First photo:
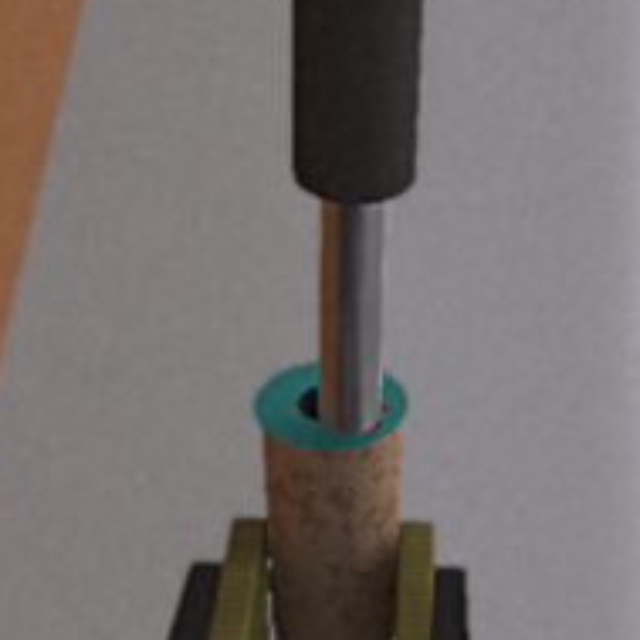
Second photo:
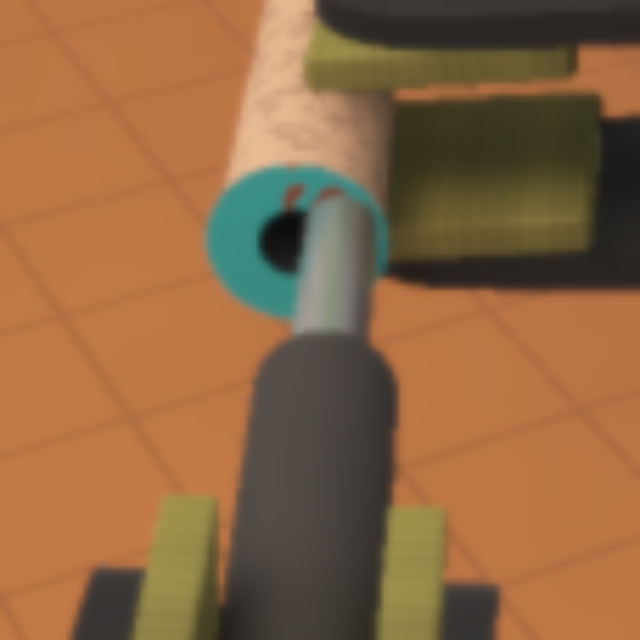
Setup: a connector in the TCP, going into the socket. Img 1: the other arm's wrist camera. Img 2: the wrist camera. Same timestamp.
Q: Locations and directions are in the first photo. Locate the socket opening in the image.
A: [330, 403]

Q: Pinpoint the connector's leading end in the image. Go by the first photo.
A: [349, 421]

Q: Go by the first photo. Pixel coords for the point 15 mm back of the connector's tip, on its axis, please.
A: [353, 218]

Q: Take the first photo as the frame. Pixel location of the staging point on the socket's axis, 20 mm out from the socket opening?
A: [324, 126]

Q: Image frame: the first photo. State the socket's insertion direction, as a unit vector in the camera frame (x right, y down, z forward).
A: [-0.03, 0.85, 0.53]

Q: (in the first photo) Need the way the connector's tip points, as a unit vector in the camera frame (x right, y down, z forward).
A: [-0.06, 0.83, 0.55]

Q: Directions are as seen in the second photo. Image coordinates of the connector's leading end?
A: [342, 222]

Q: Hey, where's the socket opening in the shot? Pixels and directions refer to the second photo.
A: [297, 242]

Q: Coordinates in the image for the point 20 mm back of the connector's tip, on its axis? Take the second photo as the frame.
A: [323, 414]

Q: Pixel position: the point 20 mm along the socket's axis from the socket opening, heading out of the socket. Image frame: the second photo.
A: [263, 446]

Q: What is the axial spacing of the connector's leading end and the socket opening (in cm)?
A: 0.06

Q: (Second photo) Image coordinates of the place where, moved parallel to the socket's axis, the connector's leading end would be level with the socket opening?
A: [343, 217]

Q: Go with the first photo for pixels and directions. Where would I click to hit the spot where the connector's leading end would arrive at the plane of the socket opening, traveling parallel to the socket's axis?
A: [349, 428]

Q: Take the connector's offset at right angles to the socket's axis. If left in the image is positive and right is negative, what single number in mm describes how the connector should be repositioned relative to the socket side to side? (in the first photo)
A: +1.2 mm

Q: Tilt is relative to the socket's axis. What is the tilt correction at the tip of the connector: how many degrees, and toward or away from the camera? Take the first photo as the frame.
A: 2° toward the camera

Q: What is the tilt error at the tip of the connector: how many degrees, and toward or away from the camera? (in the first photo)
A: 2° away from the camera

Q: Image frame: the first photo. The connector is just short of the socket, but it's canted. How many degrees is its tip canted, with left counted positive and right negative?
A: +2°

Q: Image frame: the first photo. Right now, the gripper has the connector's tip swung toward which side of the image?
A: Left

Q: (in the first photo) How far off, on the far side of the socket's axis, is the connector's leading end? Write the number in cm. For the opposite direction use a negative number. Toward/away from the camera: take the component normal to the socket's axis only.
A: -0.28
